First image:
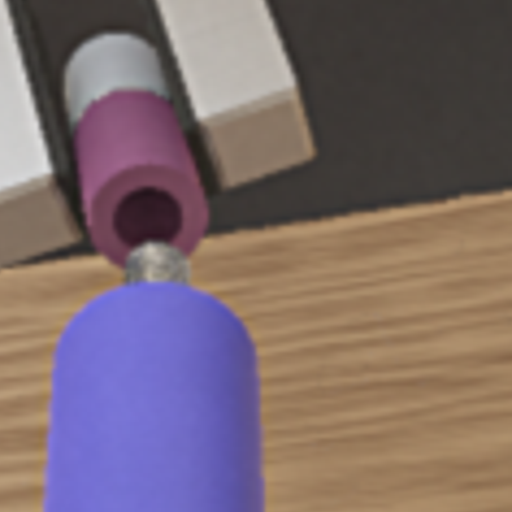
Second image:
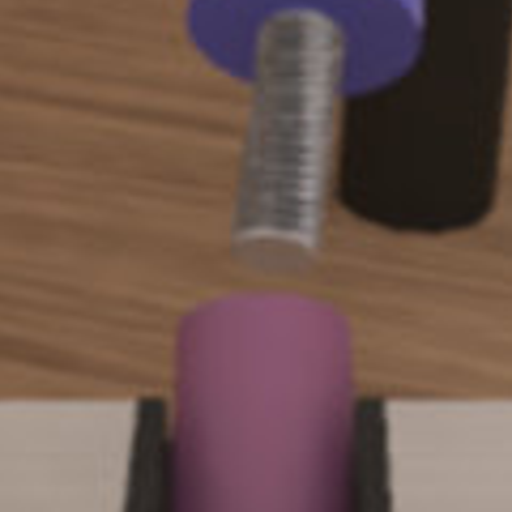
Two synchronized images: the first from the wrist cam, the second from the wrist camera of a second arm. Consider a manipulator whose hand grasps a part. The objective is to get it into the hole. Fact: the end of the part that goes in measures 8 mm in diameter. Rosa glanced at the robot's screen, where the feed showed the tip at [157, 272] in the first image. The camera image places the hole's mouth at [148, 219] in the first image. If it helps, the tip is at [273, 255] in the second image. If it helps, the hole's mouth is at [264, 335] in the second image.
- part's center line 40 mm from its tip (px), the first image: [155, 459]
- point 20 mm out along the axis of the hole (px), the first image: [166, 296]
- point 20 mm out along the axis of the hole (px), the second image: [266, 131]
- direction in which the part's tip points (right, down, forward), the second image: [-0.11, 0.85, -0.52]
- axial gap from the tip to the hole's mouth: 9 mm
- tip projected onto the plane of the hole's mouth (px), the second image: [272, 349]
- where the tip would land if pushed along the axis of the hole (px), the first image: [149, 239]
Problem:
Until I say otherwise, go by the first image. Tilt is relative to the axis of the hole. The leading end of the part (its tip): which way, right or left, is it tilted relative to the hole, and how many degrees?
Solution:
Right, 6.3°
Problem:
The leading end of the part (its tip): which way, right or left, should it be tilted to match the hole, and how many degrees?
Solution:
Left, 6.3°
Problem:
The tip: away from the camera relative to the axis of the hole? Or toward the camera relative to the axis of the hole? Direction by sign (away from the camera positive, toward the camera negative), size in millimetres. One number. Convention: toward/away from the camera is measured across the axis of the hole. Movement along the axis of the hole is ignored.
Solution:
+3
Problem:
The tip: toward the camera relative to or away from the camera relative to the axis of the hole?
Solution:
away
